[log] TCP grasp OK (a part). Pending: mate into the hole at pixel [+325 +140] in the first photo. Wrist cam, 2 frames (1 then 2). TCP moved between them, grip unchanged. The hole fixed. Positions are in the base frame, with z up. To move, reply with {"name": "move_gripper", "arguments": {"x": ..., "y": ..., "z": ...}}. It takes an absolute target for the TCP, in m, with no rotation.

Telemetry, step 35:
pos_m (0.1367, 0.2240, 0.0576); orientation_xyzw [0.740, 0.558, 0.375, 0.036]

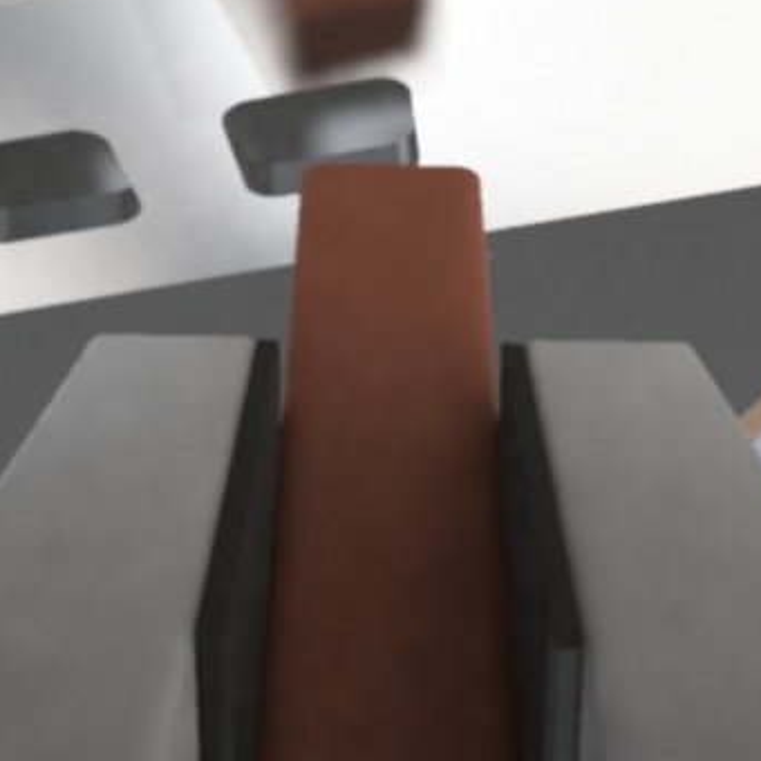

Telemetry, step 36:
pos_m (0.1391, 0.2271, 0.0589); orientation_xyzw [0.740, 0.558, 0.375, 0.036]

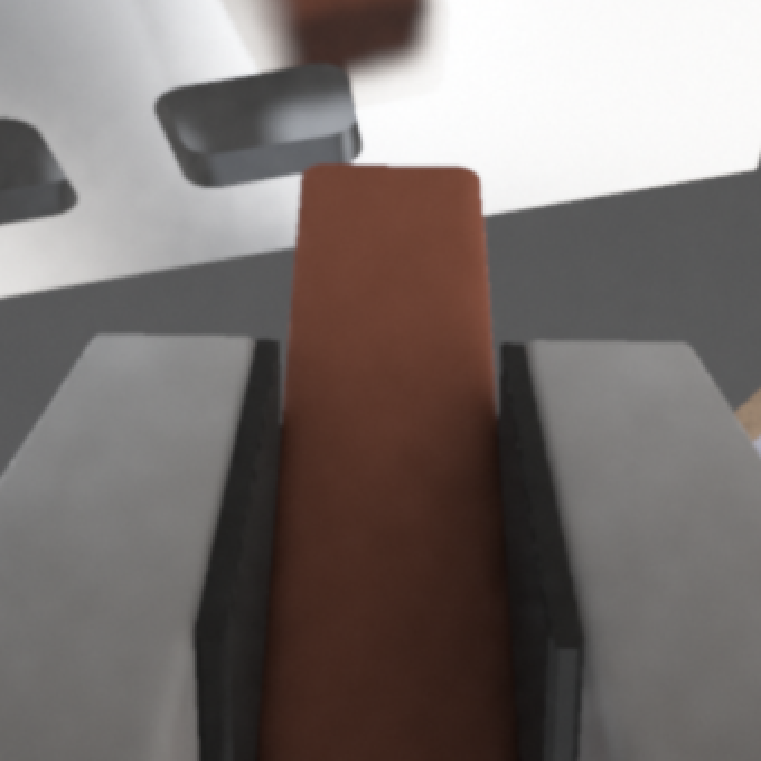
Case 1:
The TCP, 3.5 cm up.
{"name": "move_gripper", "arguments": {"x": 0.1391, "y": 0.2271, "z": 0.0939}}

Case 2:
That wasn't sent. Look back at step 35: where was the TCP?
(0.1367, 0.2240, 0.0576)

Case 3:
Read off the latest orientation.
[0.740, 0.558, 0.375, 0.036]
